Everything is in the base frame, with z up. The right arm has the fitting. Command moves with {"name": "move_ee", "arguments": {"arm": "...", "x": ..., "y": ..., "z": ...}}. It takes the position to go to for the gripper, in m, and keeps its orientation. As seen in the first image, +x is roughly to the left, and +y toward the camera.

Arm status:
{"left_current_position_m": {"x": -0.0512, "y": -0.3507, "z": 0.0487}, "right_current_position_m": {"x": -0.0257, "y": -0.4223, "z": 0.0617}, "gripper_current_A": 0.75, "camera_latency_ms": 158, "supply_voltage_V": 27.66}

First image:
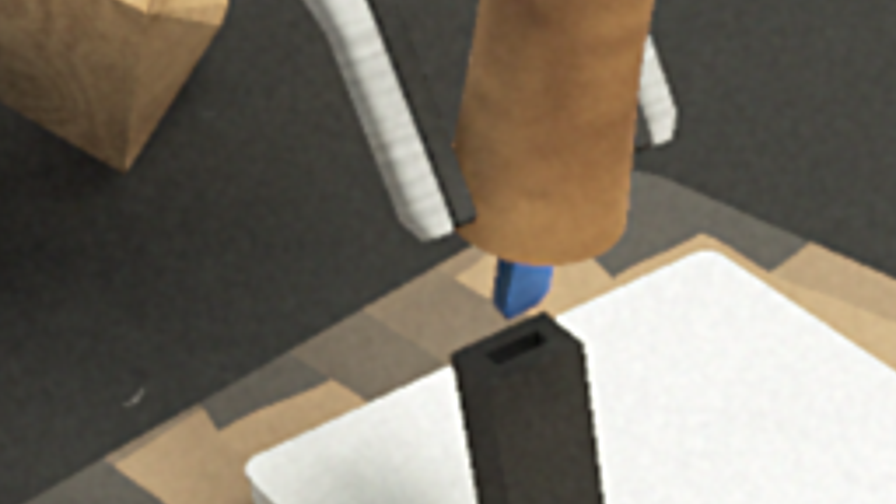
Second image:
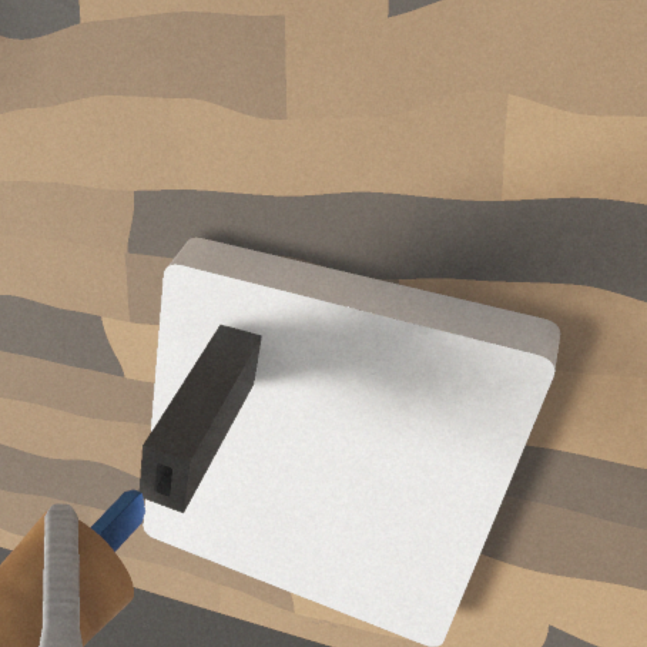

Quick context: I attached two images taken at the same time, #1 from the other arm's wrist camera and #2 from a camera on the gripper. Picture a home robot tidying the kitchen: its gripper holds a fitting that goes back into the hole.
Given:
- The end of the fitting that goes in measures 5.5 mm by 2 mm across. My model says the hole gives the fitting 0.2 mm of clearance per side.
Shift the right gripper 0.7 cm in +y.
{"name": "move_ee", "arguments": {"arm": "right", "x": -0.0257, "y": -0.4153, "z": 0.0617}}
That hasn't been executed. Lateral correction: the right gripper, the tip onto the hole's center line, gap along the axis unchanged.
{"name": "move_ee", "arguments": {"arm": "right", "x": -0.0249, "y": -0.4234, "z": 0.0617}}
